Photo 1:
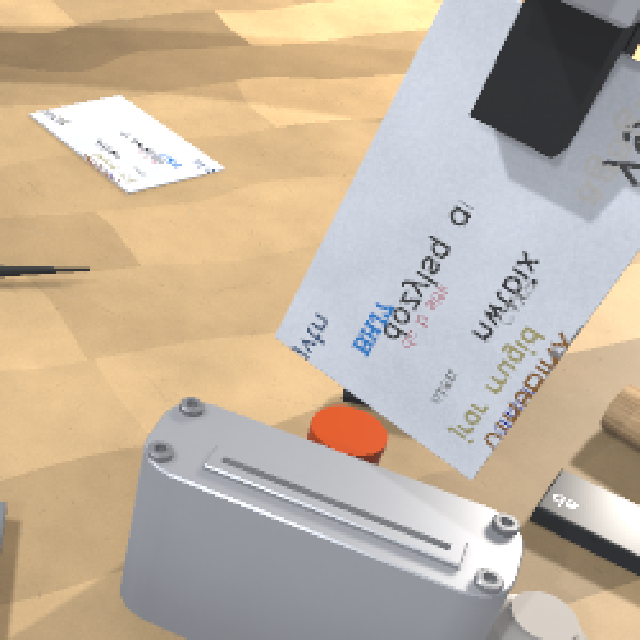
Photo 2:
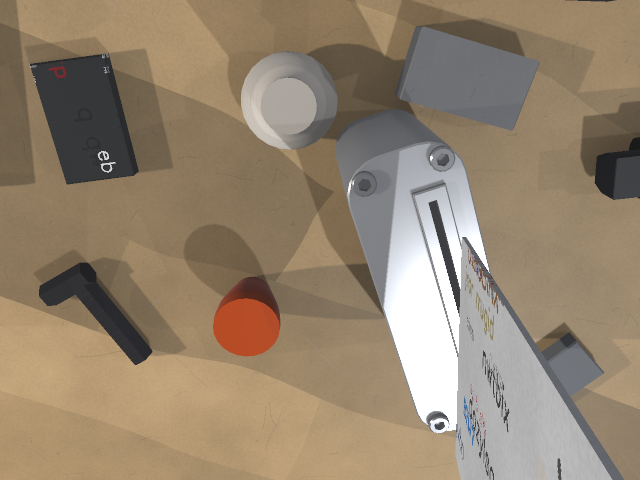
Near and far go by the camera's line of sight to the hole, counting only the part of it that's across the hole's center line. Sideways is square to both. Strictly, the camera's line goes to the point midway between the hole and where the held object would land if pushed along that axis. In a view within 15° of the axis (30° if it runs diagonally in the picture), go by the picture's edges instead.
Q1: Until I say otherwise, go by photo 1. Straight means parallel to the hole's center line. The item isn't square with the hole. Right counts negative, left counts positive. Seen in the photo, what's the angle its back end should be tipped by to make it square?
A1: 10°

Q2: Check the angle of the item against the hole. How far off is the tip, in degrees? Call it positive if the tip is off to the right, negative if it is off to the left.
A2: -10°

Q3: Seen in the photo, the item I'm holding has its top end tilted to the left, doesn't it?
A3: No

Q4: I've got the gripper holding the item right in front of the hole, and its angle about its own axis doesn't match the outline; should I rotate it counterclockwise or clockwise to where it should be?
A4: Rotate it 16° counterclockwise.

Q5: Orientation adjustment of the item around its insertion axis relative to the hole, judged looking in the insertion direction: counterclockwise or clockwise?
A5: counterclockwise

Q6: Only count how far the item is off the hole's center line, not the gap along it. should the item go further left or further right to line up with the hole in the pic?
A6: further left

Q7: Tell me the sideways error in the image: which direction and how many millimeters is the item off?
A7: Right, 0.8 mm

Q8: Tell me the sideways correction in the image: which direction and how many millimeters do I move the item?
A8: Left, 0.8 mm

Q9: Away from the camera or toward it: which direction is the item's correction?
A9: Toward the camera.

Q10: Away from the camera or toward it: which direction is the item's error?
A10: Away from the camera.

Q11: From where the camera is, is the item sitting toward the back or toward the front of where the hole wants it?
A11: back
